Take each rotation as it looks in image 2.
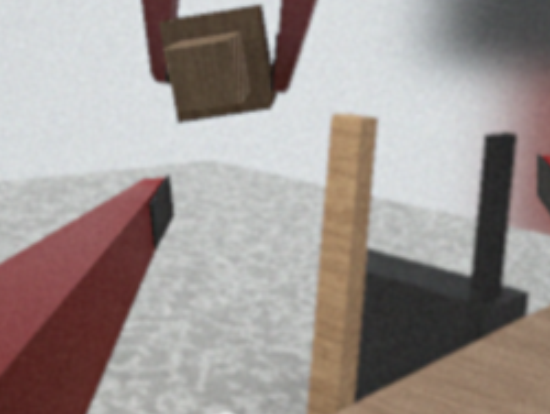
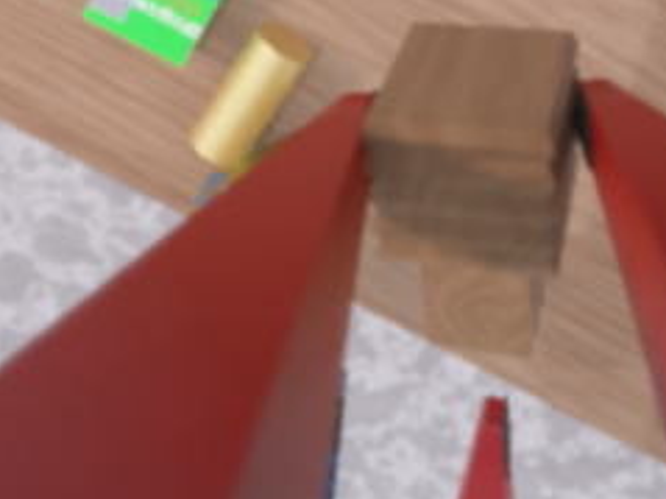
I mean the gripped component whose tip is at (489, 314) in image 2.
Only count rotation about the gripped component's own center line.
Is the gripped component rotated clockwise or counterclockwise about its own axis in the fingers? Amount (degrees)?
13° clockwise
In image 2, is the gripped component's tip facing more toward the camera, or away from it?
away
